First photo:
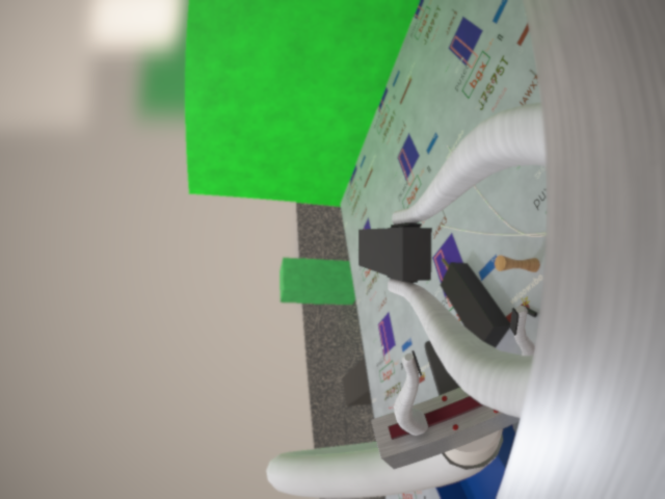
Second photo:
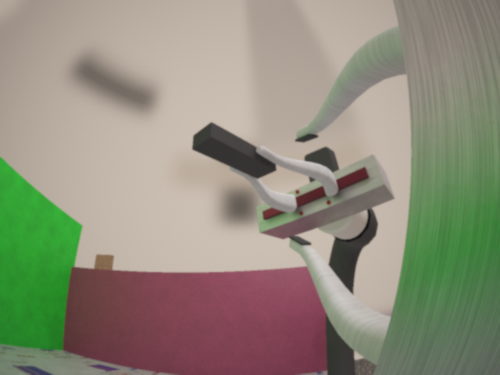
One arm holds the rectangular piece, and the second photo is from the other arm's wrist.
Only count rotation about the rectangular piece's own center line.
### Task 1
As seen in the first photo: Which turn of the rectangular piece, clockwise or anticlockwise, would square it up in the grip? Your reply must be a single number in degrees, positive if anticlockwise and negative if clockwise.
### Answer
-4

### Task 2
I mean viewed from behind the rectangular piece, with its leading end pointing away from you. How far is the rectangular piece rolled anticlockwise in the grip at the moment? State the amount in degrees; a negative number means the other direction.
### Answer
4
